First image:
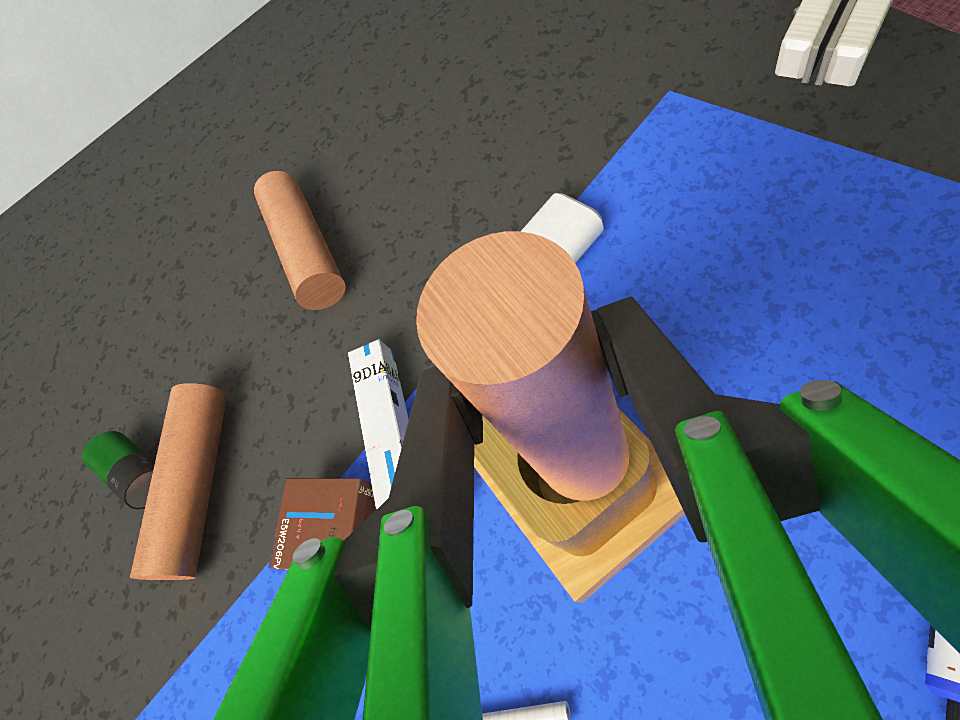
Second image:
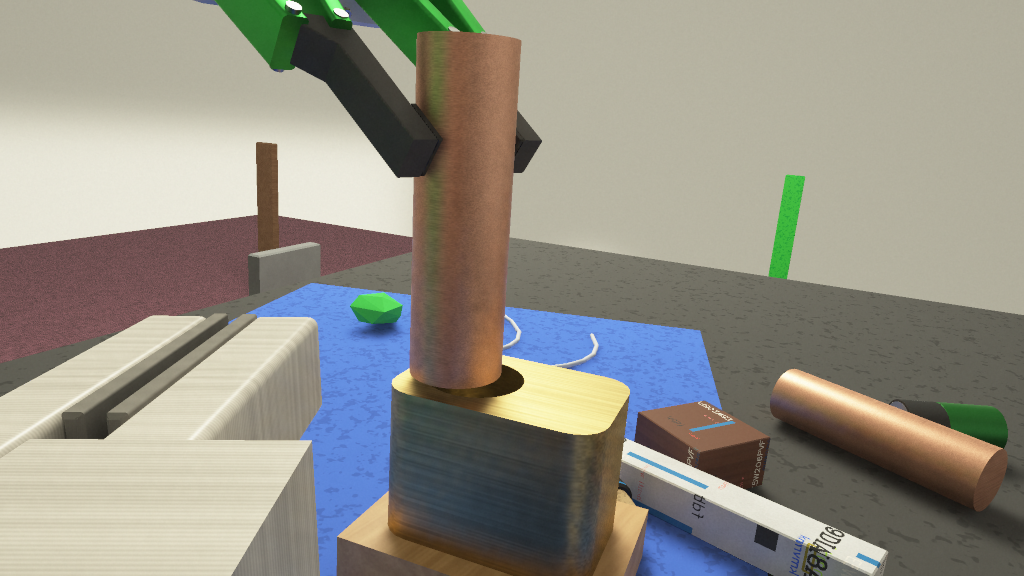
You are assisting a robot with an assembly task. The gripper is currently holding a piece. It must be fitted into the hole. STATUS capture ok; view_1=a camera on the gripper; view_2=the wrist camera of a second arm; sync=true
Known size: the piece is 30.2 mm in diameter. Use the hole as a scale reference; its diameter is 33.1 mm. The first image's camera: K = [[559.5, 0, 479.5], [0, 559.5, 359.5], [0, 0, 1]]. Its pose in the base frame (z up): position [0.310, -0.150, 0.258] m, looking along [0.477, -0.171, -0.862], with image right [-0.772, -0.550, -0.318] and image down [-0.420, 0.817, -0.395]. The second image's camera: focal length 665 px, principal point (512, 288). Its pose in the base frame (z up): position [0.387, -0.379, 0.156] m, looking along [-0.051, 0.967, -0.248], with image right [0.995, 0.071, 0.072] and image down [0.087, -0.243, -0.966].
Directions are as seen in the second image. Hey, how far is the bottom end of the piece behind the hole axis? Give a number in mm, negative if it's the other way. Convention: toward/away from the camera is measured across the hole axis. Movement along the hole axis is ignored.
-2
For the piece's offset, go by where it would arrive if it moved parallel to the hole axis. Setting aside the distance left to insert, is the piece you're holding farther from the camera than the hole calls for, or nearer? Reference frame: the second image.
Nearer
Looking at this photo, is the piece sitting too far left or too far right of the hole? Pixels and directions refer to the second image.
It's sitting too far left.
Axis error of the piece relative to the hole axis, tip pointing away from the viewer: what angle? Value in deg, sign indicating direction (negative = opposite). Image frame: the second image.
1
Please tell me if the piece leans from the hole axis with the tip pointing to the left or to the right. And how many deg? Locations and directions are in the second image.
1° right
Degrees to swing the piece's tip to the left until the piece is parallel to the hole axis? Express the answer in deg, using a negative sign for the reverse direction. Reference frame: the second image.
1
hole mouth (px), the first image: (563, 454)
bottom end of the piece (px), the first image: (582, 454)
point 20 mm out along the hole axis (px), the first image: (551, 438)
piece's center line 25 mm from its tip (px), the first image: (570, 433)
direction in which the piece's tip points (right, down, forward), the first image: [0.30, 0.40, 0.86]
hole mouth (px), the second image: (475, 377)
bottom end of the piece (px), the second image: (455, 370)
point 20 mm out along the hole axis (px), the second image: (478, 320)
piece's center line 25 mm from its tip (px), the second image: (458, 297)
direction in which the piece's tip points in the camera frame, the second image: [-0.06, 0.96, 0.26]
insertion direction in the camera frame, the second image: [-0.07, 0.97, 0.25]
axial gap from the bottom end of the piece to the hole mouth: 3 mm
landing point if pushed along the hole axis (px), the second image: (455, 378)
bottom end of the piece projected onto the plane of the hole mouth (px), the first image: (584, 456)
